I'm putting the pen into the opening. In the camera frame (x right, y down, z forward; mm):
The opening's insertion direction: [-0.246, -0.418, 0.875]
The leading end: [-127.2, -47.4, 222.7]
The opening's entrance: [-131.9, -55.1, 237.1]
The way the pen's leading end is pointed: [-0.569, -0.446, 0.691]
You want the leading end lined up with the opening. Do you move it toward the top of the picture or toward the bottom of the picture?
up
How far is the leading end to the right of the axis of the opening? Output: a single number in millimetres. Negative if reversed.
1
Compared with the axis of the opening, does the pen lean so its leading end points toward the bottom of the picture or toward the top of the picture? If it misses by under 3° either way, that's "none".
up
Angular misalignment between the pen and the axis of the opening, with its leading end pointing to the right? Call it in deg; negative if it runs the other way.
-21
